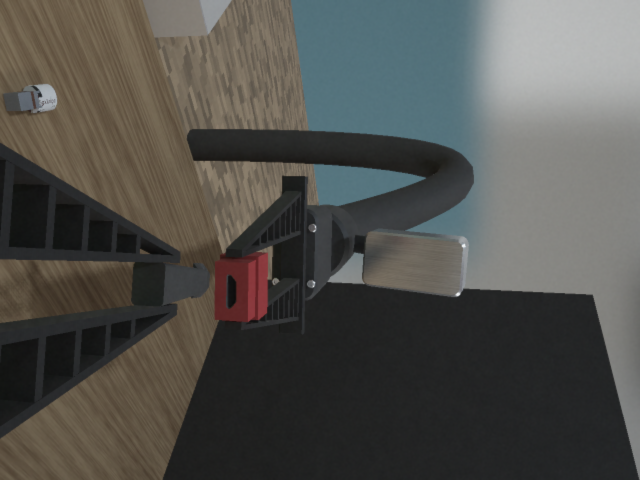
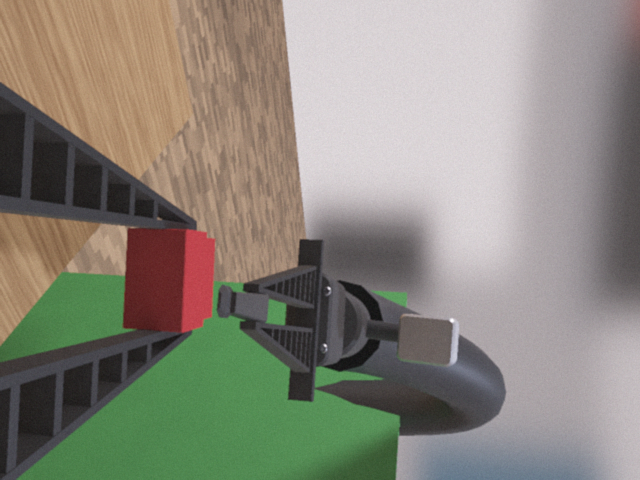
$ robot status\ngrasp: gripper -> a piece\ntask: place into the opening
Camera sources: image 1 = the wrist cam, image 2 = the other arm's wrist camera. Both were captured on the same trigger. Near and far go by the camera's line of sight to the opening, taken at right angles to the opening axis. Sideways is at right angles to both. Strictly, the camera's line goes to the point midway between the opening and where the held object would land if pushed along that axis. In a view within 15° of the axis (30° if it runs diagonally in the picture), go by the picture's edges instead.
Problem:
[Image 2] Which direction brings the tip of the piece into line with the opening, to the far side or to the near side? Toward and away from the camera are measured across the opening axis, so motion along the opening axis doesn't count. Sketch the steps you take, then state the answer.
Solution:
Image 2: tip at (219, 300), opening at (191, 276)
Image 1: tip at (207, 280), opening at (231, 291)
Let g be the gap along the axis, d the offset away from image 2's camera, and s the offset downward in image 2
s ≈ 8.7 mm
In image 2 it looks 8.7 mm out along the axis: 0.4 g - 0.91 d + 0.06 s = 8.7
In image 1 it looks 5.0 mm out along the axis: 0.37 g + 0.69 d - 0.62 s = 5.0
Solving: g = 24.6 mm, d = 1.8 mm
=> near side
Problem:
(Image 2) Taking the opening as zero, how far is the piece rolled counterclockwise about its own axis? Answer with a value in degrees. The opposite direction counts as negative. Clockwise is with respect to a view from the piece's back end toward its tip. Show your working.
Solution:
Across its tip, its midline runs from (218, 310) to (220, 290)
Matched to the opening, that would run from (218, 310) to (220, 290)
So it's rolled about 0°
=> 0
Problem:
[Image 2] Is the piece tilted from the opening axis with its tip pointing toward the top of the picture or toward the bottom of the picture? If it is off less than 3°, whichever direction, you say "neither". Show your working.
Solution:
Tip at (219, 300)
30 mm back along its center line: (246, 305)
If it were straight, that would be at (246, 294)
The difference has a component of 10.9 px toward the bottom of the picture
At about 2.52 px/mm, that's 10.9 / 2.52 = 4.3 mm
Its back end leans asin(4.3 / 30) = 8° that way, so its tip points toward the top of the picture
=> up
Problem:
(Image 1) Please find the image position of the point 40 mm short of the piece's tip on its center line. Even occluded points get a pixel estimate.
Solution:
(157, 283)
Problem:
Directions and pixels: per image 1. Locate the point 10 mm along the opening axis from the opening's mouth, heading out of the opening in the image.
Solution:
(222, 296)
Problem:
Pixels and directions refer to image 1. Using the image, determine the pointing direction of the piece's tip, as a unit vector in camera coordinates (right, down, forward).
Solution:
[0.16, 0.05, 0.99]
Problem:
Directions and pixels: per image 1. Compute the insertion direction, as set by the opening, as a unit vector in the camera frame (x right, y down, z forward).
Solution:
[0.17, -0.10, 0.98]
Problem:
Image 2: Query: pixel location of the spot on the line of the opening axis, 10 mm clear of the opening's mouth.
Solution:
(204, 275)
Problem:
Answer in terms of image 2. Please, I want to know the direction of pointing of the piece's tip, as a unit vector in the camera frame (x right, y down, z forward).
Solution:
[-0.18, -0.18, -0.97]
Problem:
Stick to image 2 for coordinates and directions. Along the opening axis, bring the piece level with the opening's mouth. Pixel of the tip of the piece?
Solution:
(189, 306)
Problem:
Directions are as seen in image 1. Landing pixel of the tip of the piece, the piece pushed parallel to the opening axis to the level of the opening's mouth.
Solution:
(230, 269)
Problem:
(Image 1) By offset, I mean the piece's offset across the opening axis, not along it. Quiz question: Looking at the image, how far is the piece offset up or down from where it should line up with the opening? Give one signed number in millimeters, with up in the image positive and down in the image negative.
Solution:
+7.9 mm
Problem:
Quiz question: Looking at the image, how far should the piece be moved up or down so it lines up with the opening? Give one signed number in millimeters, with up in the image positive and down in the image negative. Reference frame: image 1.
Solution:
-7.9 mm
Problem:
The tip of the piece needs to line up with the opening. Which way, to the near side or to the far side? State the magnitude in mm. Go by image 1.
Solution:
far side, 4.1 mm
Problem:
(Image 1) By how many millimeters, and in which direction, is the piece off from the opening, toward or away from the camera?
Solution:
4.1 mm toward the camera
